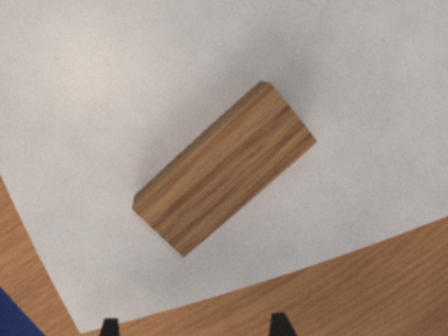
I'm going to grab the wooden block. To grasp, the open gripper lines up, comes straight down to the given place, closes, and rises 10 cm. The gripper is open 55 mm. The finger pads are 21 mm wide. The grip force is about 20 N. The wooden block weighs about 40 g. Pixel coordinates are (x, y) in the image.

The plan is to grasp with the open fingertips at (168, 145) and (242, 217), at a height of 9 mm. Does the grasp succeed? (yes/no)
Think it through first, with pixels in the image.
Way in: clear.
The fingers overlap it by 11 mm from their tips.
Width at the pads: 37 mm
Once gripped, the pads press on it head-on.
Weight: about 40 g
Center of mass: (222, 168), 11 mm horizontally from the middle of where it's gripped
The pads can hold that.
Answer: yes
